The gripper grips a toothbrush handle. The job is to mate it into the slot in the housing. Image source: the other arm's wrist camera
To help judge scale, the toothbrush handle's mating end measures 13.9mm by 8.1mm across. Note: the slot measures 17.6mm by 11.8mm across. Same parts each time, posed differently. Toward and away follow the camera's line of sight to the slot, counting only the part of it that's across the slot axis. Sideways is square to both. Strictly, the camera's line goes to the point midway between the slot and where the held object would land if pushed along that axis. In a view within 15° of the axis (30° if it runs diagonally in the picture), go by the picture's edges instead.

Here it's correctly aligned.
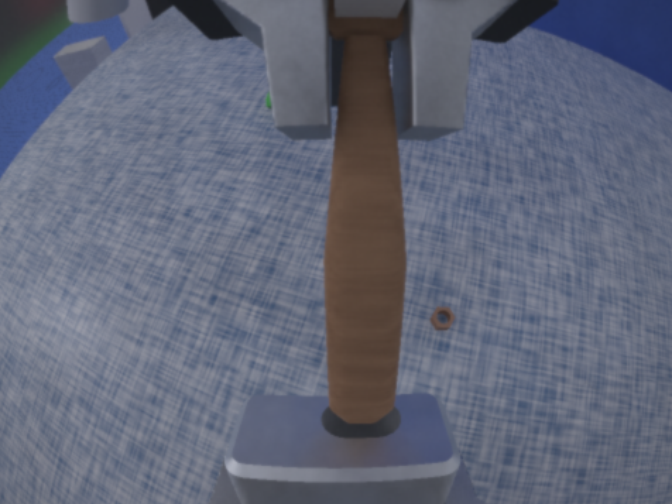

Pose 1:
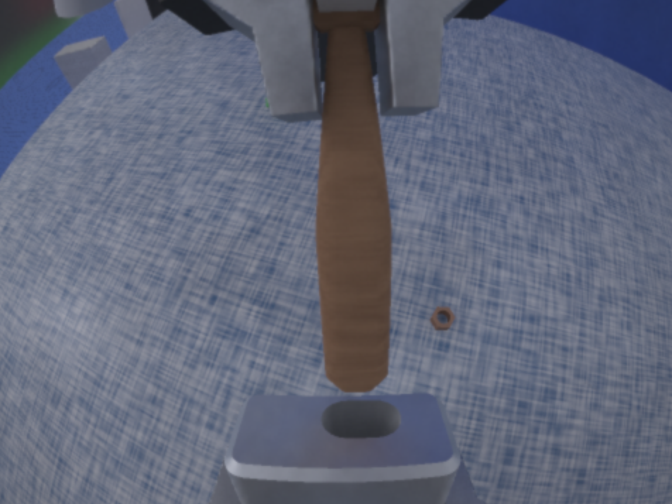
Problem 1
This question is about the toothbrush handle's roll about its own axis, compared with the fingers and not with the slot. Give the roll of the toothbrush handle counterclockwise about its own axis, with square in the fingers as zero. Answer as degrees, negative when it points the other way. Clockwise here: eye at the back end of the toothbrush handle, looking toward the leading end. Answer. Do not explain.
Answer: 0.2

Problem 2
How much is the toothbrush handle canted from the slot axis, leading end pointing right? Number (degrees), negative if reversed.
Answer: 1.5

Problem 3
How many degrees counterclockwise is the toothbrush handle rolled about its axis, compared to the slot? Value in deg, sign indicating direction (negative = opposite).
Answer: 0.0

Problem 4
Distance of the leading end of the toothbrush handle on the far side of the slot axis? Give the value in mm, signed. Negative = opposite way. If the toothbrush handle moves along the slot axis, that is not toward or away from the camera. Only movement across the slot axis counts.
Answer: 6.3

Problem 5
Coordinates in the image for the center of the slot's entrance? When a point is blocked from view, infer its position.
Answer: x=361, y=418

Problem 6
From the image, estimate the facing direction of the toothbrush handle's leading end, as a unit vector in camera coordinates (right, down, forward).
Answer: [0.04, 0.93, 0.36]

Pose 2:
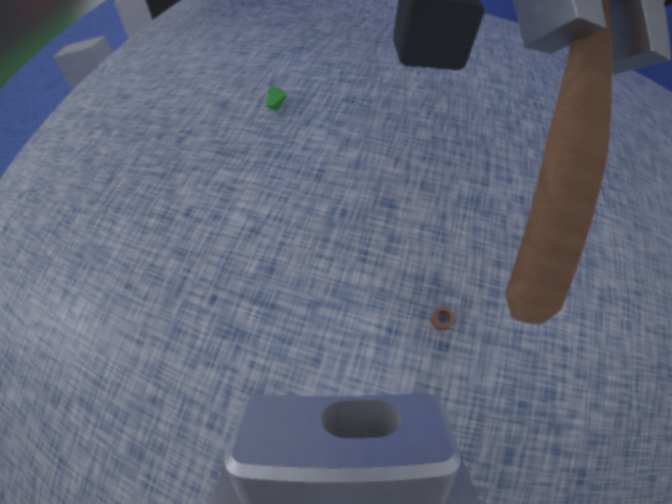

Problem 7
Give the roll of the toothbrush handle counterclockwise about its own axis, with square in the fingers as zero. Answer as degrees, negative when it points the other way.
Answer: 0.1

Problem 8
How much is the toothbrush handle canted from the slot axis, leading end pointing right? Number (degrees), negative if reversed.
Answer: -9.3

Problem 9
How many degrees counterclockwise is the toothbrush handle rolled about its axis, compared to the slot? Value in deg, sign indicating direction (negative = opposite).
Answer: 2.6

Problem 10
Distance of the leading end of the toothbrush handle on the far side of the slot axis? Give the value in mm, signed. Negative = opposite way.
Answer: 13.4

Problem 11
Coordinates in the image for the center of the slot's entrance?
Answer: x=361, y=418

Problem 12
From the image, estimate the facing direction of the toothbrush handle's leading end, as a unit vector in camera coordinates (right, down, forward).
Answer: [-0.17, 0.93, 0.34]

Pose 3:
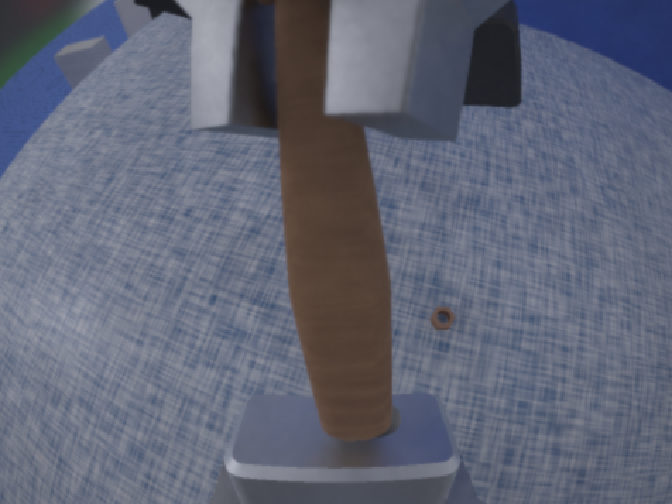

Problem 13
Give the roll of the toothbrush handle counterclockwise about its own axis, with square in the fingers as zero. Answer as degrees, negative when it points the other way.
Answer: 29.4

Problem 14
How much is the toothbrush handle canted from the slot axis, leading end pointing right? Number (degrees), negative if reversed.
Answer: 4.5

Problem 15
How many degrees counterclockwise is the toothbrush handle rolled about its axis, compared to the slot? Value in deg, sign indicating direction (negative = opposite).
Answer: -0.9

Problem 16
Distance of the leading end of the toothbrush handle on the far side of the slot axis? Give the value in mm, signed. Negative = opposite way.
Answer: -5.6

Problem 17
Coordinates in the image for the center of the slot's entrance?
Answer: x=361, y=418

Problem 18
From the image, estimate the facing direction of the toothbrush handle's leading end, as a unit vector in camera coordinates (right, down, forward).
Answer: [0.10, 0.86, 0.51]

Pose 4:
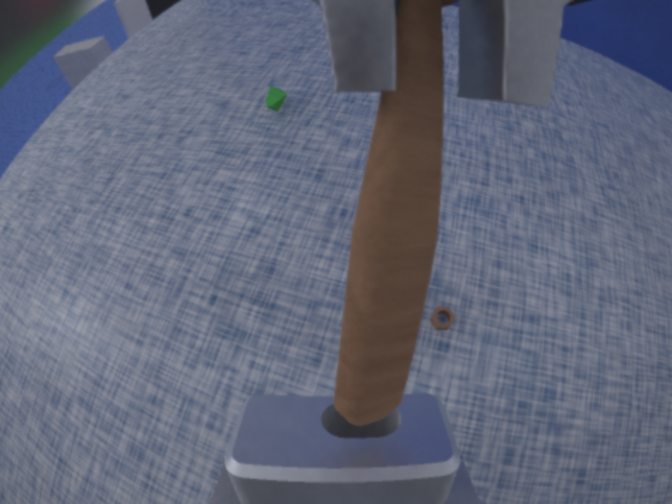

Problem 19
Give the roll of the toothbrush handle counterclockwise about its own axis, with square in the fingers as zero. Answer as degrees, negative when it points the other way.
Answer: 27.0

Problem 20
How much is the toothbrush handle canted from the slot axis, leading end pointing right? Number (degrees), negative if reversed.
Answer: -5.8

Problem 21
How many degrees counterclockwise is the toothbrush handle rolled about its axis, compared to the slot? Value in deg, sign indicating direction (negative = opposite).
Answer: 27.0

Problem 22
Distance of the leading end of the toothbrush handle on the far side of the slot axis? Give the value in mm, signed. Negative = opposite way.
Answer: -5.6

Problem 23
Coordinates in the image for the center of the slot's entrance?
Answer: x=361, y=418

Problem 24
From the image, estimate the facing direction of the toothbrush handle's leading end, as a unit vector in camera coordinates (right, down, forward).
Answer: [-0.09, 0.93, 0.35]

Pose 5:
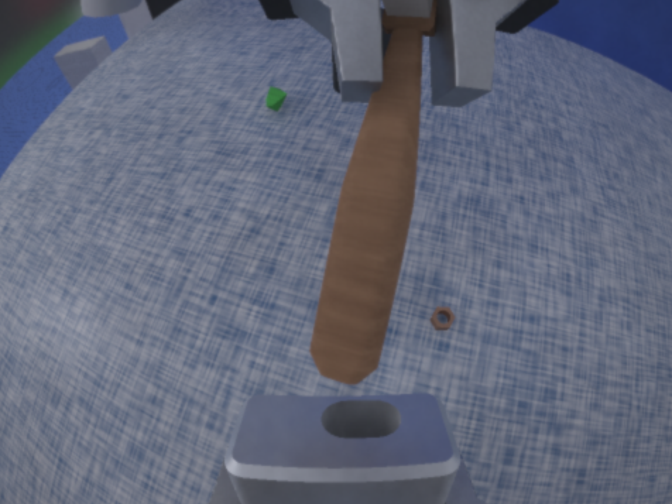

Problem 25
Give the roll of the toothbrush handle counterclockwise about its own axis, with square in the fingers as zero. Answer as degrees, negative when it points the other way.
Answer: -18.2

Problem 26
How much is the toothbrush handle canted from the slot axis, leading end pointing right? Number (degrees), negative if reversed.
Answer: -11.5

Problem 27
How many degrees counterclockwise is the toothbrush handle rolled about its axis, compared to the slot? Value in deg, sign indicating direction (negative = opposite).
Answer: -19.8

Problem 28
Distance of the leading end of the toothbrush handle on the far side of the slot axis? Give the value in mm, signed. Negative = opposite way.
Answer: -0.3

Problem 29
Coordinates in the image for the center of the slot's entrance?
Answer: x=361, y=418

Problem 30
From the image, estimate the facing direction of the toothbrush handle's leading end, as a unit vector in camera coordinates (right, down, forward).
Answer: [-0.20, 0.98, 0.09]

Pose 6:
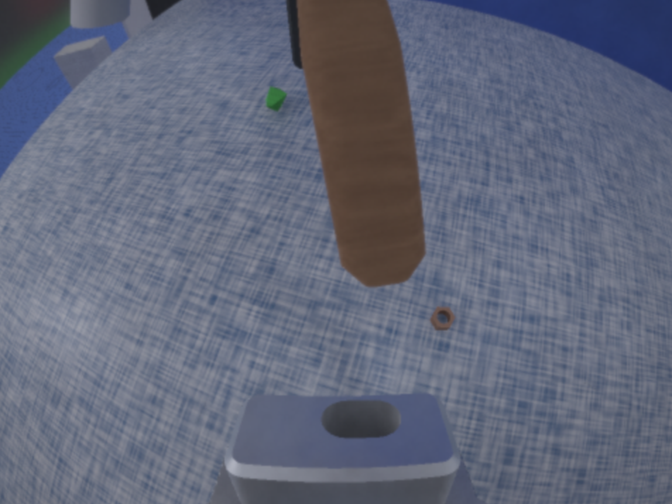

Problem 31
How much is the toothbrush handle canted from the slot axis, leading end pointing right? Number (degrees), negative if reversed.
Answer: 8.6

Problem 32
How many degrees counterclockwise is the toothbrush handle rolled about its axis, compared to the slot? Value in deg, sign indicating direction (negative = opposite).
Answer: 0.0

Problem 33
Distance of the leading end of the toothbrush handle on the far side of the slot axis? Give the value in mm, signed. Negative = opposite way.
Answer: -1.1

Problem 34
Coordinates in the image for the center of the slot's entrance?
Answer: x=361, y=418

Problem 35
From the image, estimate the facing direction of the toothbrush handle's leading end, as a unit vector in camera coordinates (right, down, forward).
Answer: [0.17, 0.88, 0.44]

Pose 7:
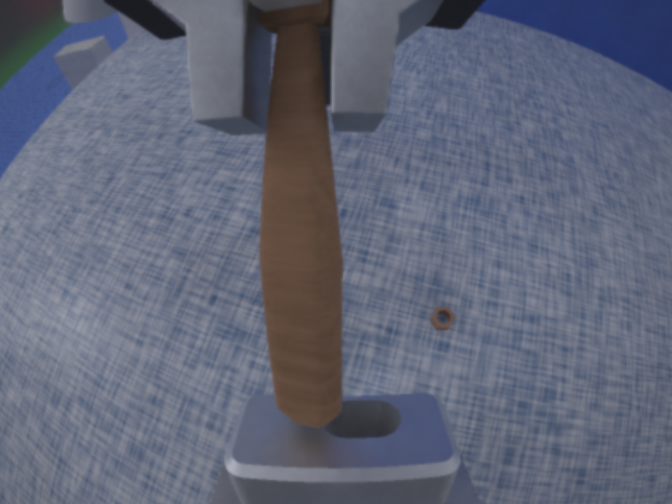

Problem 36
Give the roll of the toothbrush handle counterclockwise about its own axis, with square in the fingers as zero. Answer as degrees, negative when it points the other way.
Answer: -15.9

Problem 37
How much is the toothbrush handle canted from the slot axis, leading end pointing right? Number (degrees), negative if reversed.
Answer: -0.8

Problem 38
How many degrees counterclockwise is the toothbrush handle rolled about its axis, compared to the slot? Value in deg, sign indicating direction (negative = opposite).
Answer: -15.9

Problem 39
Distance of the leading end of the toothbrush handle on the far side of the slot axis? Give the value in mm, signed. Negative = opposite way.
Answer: -1.6

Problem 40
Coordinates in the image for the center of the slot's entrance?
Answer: x=361, y=418

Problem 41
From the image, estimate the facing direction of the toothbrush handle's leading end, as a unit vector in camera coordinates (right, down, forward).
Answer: [0.00, 0.94, 0.35]
